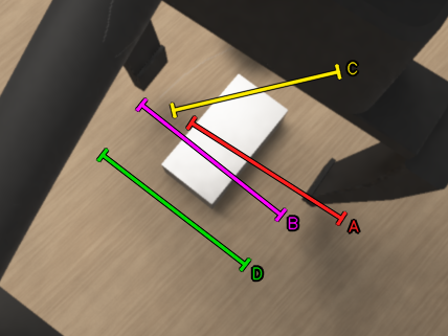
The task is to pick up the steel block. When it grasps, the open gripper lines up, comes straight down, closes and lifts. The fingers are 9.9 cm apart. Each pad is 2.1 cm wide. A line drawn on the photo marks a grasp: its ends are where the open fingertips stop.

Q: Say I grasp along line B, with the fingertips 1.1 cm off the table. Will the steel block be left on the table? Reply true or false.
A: false
